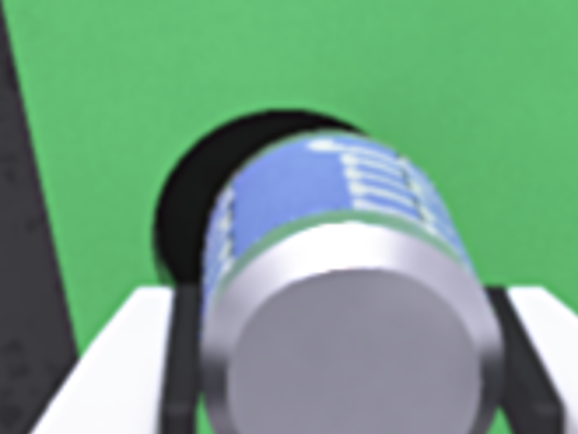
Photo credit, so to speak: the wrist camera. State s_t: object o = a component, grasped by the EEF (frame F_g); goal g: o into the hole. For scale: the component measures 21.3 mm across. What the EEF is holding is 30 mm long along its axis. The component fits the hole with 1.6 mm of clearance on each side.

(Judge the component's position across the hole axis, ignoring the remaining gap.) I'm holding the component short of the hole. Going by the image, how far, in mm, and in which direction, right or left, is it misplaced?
3.7 mm, right
